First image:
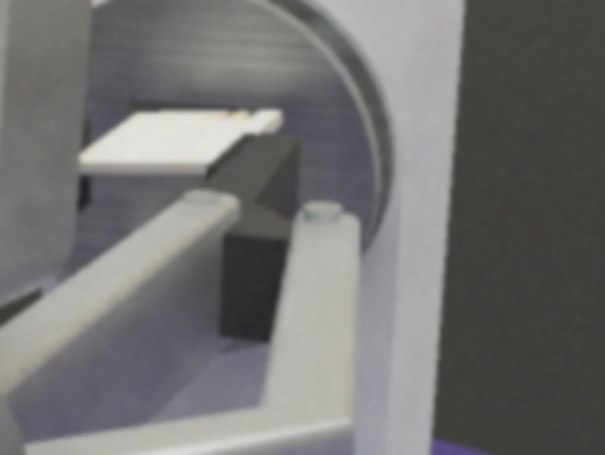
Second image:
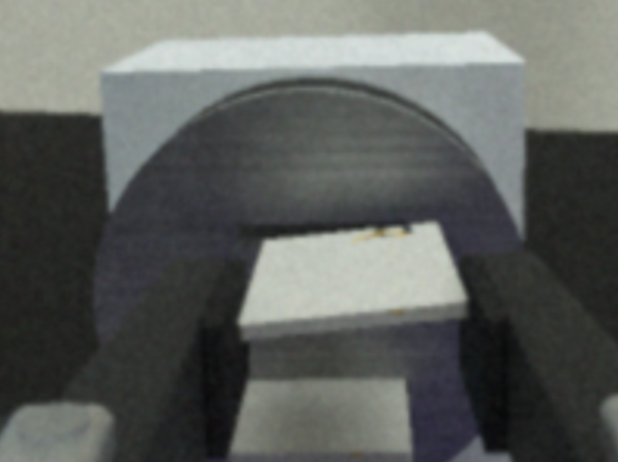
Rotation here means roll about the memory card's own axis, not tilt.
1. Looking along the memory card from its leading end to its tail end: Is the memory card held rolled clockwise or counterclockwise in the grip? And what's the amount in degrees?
5° clockwise
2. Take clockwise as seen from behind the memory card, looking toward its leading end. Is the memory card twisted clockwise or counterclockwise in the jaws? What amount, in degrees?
5° counterclockwise
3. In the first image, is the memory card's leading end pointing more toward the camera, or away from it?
Away
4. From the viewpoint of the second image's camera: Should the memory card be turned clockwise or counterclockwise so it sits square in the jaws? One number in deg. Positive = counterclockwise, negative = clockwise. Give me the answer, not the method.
-5
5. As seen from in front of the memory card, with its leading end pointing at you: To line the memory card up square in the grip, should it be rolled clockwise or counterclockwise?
Counterclockwise
